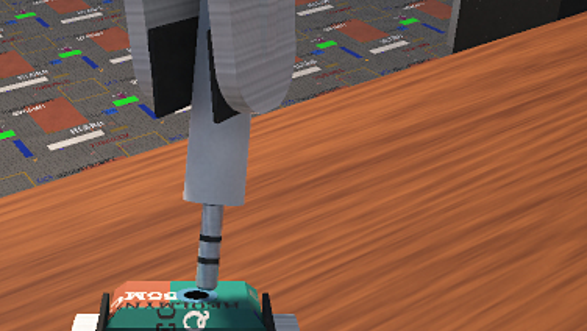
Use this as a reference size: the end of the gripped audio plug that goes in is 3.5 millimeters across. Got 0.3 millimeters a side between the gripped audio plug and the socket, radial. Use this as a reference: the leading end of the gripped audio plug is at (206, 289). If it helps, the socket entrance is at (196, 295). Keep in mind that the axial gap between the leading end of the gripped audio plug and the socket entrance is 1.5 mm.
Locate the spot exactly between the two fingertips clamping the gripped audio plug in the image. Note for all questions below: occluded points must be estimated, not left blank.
(219, 106)
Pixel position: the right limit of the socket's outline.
(209, 295)
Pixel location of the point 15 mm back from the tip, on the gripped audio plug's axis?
(214, 195)
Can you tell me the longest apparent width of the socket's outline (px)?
25
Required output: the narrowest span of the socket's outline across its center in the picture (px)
9
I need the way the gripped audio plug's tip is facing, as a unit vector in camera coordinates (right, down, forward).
[-0.09, 1.00, -0.04]
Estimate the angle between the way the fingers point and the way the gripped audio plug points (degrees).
16.9
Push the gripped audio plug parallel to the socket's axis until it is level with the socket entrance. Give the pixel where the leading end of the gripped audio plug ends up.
(206, 298)
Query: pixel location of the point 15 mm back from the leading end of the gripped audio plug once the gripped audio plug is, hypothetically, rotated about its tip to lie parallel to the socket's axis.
(206, 197)
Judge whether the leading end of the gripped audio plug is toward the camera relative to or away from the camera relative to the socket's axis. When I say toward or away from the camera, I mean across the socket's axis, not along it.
toward
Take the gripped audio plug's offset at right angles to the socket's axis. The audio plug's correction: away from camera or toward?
Away from the camera.
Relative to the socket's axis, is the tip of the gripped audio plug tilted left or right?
left
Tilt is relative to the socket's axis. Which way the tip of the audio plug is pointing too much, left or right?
It points too much to the left.
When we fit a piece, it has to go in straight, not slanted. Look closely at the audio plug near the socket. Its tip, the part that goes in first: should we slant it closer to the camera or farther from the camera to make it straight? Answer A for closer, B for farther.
B
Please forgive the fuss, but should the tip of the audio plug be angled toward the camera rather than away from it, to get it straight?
No
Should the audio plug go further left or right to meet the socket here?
left
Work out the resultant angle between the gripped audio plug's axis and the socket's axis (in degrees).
9.2
